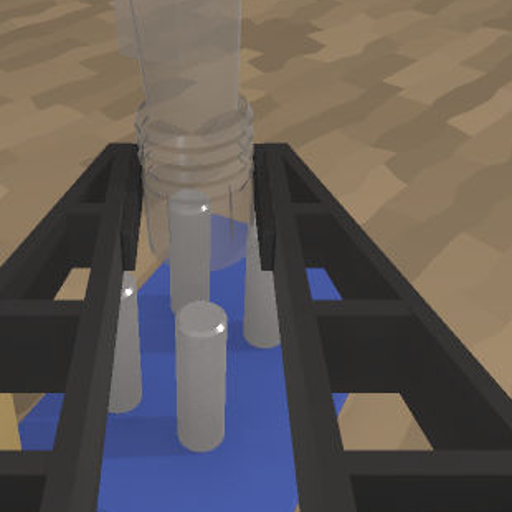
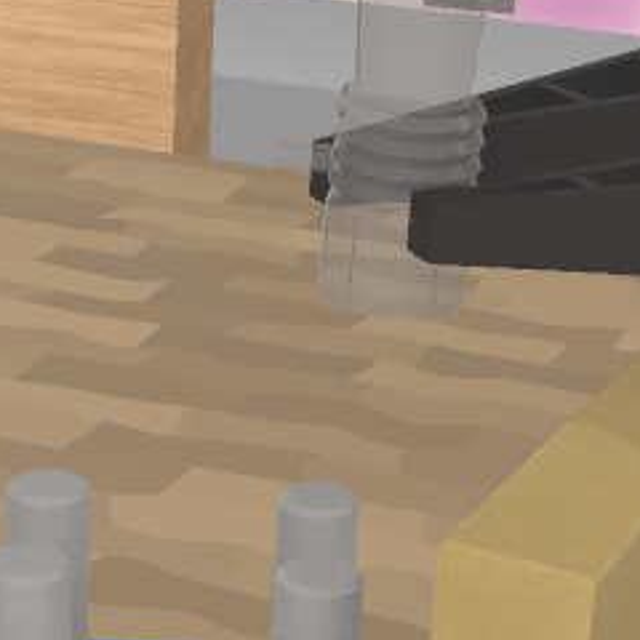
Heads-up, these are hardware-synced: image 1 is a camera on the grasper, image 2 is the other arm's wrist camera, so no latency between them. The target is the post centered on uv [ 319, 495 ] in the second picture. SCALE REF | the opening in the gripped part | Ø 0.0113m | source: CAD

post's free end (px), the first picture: (201, 315)
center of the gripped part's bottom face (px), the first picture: (201, 238)
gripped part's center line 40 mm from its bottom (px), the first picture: (187, 30)
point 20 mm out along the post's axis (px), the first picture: (201, 239)
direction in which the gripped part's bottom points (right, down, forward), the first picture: [0.06, 0.86, 0.50]
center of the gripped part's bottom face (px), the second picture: (391, 293)
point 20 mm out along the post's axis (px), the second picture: (327, 353)
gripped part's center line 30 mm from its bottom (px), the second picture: (415, 69)
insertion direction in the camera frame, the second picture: [-0.07, 0.94, 0.34]
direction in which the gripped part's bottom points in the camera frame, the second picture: [-0.11, 0.92, 0.38]
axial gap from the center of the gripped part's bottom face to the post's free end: 27.2 mm
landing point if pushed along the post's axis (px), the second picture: (377, 484)
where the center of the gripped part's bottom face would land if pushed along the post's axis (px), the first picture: (201, 348)

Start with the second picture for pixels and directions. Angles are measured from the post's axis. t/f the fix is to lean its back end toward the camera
false

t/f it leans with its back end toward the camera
true

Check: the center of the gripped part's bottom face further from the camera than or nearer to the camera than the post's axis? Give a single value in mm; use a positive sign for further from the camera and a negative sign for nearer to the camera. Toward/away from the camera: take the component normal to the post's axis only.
4.6

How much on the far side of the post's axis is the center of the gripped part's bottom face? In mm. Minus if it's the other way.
4.6

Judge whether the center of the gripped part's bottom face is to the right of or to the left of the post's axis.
right

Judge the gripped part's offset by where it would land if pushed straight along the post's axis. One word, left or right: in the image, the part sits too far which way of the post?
right
